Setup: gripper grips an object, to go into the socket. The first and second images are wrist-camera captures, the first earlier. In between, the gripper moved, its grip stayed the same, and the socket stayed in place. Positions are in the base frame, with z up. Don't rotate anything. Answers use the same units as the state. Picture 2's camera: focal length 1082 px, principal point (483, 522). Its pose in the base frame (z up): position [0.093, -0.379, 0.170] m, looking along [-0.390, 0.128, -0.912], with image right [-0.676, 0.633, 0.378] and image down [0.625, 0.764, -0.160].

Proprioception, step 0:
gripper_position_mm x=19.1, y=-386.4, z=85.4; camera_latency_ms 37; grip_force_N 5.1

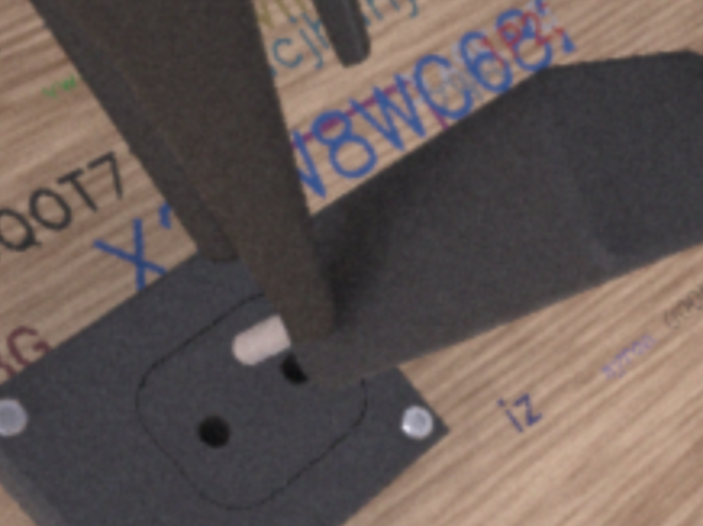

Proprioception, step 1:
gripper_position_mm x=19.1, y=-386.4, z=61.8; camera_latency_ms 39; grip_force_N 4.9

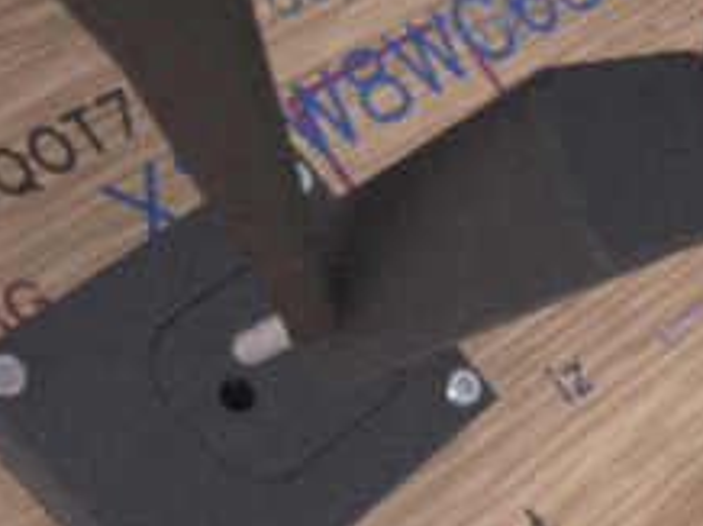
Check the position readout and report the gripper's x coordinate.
19.1
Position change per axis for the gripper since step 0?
x=0.0, y=0.0, z=-23.6
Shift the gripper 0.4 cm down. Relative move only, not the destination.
x=0.0, y=0.0, z=-4.0
